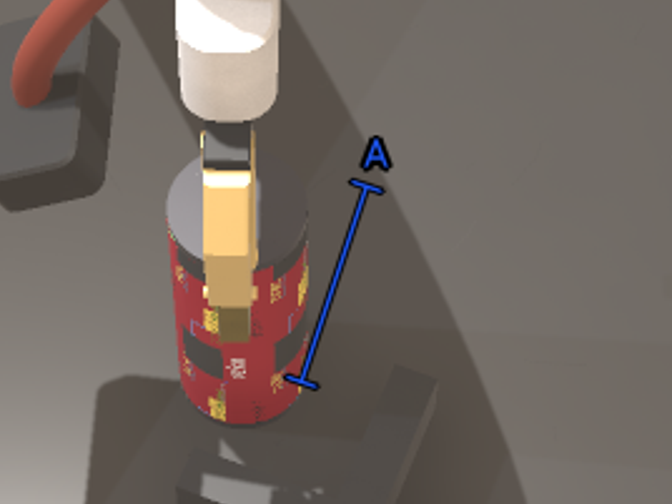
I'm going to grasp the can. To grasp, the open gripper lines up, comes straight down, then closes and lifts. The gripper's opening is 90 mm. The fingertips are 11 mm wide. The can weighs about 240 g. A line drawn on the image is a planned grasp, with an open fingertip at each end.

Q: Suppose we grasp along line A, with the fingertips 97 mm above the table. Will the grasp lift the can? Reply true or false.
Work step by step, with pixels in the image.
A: Open fingertips: [301, 381] and [366, 186]
Way in: clear.
Between the pads: nothing. They close 6 mm to the side of it.
Answer: false
